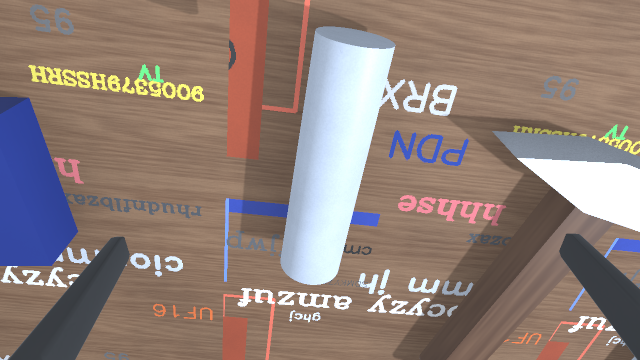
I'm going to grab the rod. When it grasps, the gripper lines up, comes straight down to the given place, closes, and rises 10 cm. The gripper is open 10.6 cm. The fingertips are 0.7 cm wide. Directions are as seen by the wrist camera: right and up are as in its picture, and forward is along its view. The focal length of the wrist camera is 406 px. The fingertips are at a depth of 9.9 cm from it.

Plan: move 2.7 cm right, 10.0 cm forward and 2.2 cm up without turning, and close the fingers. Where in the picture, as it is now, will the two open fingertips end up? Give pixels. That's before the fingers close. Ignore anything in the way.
[280, 167] and [495, 166]

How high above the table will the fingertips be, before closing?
1.0 cm

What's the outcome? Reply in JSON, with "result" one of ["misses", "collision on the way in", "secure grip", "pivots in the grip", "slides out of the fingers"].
{"result": "secure grip"}

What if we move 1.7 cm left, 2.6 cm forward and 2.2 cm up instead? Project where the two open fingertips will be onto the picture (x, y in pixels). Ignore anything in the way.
[112, 159] and [458, 158]

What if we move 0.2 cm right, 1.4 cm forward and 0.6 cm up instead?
[158, 215] and [539, 213]

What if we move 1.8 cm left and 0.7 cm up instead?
[51, 215] and [488, 212]
